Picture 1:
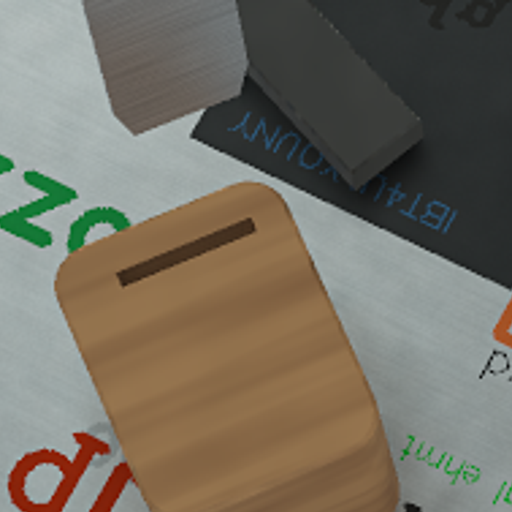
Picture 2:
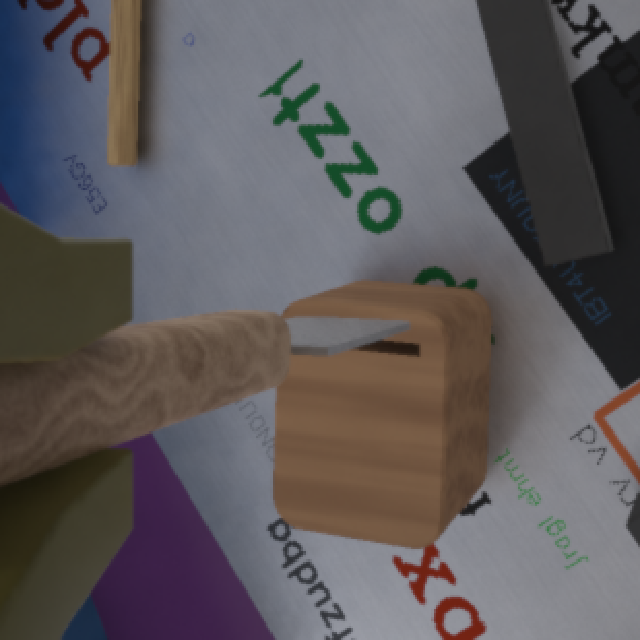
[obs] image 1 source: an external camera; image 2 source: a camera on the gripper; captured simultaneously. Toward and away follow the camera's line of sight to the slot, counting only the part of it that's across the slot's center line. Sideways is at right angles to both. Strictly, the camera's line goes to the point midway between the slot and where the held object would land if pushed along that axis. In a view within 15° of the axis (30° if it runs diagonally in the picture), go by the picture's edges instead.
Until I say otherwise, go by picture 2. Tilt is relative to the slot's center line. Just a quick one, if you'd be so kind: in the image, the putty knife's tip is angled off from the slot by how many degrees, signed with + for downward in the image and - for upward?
+3°
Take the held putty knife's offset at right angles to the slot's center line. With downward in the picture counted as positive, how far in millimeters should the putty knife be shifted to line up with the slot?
+5.5 mm
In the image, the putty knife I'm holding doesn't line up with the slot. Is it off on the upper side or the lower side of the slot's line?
upper
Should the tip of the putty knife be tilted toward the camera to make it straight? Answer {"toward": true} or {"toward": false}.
{"toward": true}
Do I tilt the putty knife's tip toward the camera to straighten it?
Yes.
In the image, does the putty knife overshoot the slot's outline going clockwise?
No.
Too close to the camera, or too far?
Too close.
